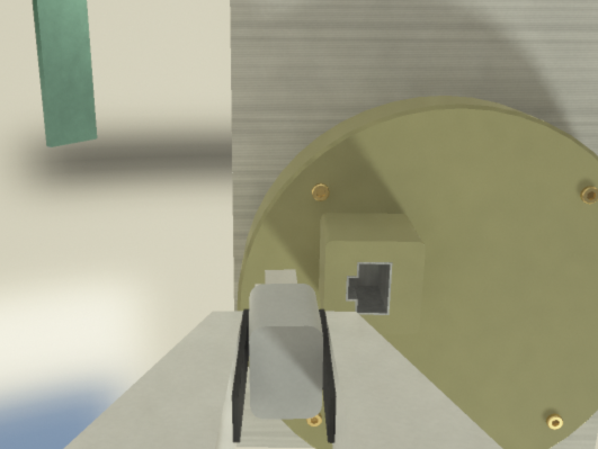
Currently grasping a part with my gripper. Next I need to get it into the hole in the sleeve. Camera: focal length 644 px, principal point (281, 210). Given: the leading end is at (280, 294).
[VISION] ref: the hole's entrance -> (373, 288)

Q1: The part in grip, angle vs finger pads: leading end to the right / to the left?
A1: Left
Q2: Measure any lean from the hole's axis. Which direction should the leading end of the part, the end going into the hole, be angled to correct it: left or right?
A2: right
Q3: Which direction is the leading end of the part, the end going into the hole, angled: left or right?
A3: left
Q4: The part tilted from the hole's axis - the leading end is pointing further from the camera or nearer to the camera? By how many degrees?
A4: 0°
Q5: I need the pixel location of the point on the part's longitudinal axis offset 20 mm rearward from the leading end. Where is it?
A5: (283, 337)
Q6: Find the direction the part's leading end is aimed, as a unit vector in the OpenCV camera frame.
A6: [-0.03, -0.28, 0.96]
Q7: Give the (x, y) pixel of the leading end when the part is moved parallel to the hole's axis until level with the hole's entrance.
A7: (280, 289)
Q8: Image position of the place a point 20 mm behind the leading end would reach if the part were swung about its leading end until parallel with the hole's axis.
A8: (279, 338)
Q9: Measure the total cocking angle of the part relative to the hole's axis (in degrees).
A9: 2°
